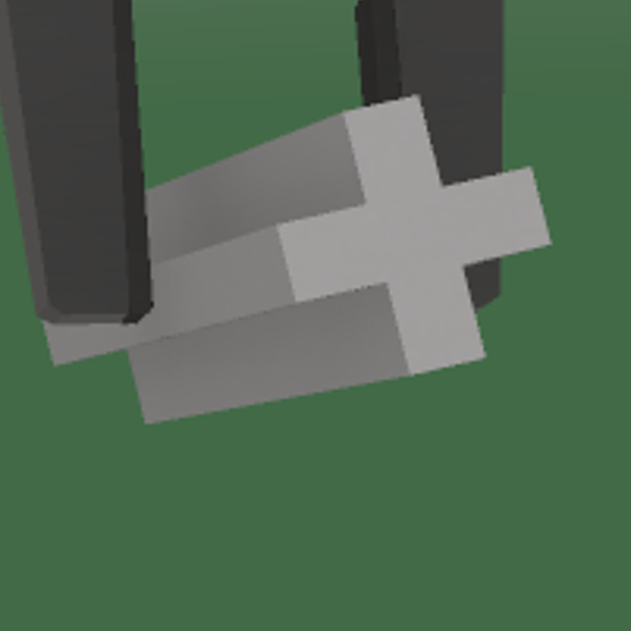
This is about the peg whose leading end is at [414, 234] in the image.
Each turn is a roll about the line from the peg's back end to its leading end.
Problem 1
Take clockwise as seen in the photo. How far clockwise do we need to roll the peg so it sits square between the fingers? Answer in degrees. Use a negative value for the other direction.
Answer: 12

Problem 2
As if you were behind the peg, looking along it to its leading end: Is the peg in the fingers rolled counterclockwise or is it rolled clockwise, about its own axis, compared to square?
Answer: clockwise

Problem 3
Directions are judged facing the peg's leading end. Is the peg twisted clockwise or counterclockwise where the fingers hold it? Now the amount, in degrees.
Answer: counterclockwise, 12 degrees

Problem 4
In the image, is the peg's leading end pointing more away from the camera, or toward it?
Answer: toward
